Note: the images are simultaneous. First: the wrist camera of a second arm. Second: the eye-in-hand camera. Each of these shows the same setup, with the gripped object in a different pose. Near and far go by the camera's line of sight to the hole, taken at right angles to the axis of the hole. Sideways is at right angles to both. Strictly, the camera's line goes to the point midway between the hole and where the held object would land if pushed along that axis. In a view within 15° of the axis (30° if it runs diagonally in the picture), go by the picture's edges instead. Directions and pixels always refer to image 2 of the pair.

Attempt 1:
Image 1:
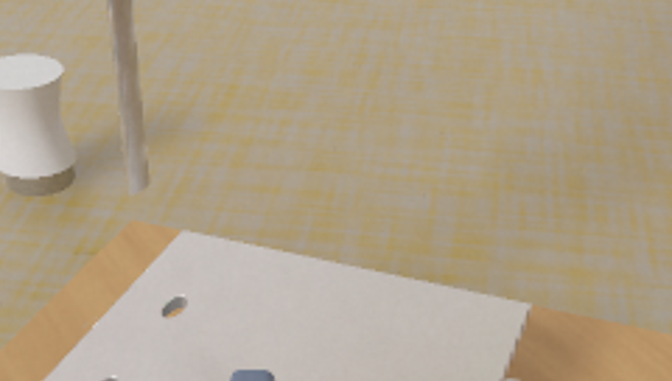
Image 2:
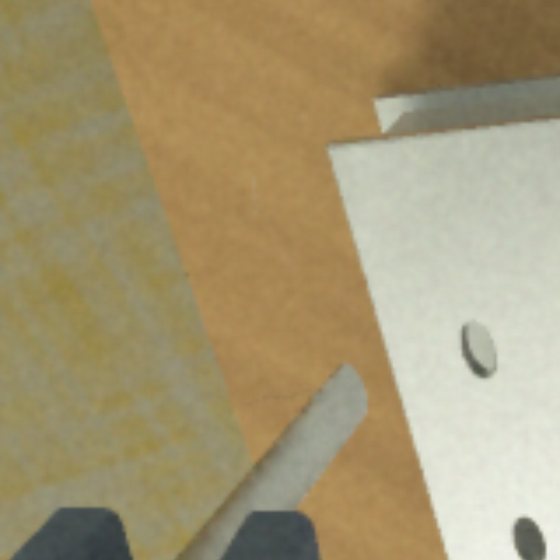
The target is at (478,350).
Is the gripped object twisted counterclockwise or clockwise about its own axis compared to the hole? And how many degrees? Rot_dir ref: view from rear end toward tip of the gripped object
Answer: Counterclockwise, 1°

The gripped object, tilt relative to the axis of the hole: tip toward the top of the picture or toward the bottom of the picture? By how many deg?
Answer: Down, 3°

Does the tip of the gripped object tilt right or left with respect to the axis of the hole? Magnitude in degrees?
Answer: 0°
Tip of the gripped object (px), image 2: (351,391)

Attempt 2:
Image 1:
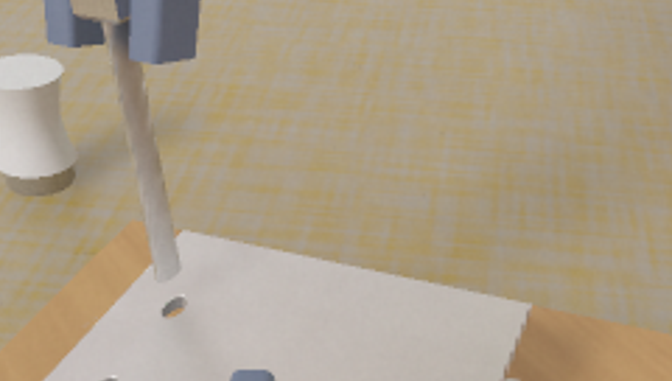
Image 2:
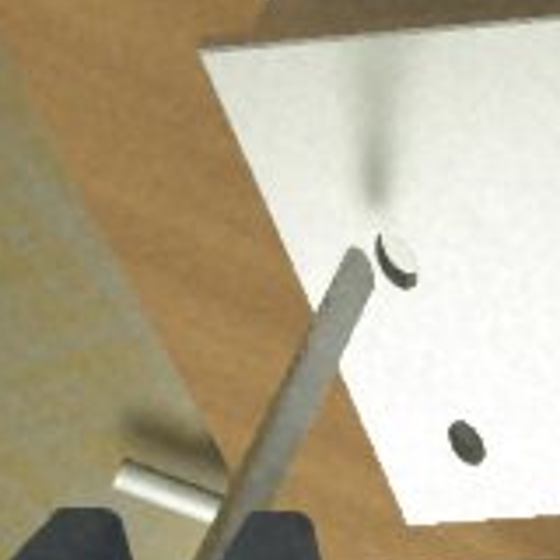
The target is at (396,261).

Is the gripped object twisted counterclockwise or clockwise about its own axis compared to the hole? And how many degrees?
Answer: Clockwise, 10°

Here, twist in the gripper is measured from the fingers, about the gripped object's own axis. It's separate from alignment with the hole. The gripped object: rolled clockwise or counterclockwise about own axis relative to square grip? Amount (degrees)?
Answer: Clockwise, 5°

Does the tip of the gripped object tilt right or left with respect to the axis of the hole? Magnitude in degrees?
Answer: Right, 5°
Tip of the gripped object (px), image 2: (359,271)

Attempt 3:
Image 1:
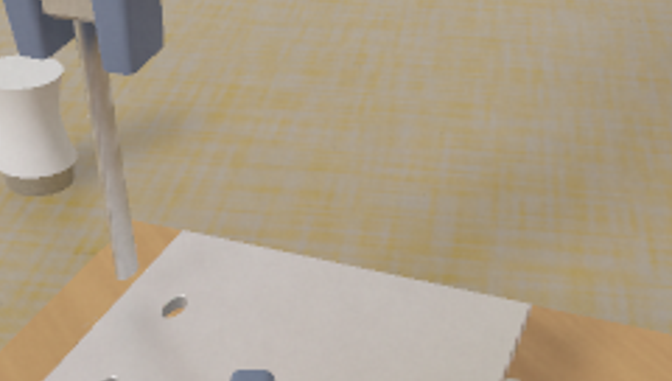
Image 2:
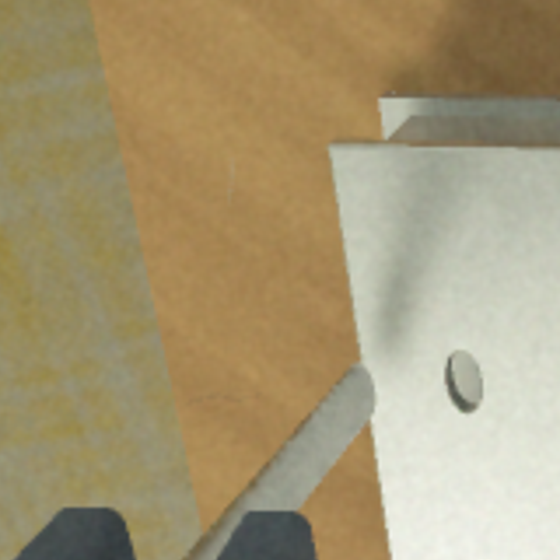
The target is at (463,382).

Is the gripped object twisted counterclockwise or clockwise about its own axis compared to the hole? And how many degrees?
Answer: 0°

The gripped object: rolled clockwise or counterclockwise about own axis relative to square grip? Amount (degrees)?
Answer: 0°

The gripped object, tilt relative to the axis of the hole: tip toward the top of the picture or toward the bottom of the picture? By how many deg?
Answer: Down, 1°

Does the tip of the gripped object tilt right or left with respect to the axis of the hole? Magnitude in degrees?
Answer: Right, 2°
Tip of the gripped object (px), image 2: (361,391)

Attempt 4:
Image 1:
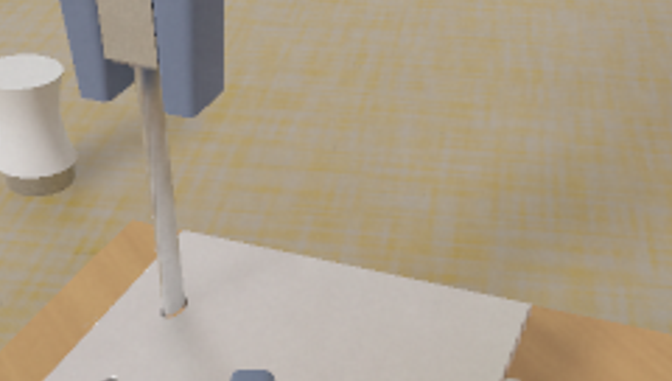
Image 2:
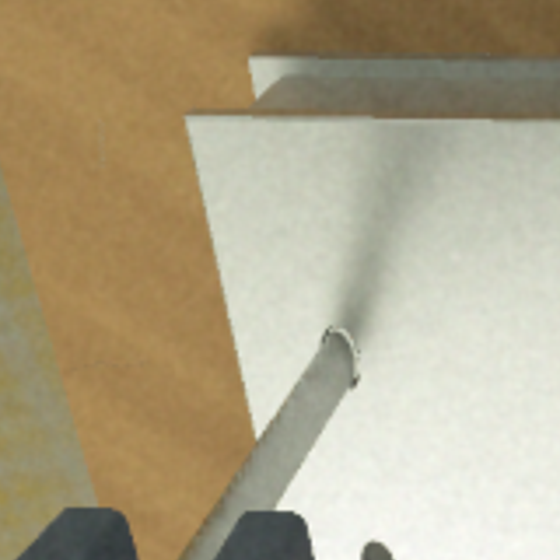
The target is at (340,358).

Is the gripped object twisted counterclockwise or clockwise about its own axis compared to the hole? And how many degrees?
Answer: 0°

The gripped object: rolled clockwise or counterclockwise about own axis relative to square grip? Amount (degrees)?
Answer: 0°

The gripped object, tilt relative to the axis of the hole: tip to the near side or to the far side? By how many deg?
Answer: 0°

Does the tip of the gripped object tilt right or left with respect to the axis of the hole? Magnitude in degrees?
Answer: 0°
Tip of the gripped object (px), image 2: (340,359)
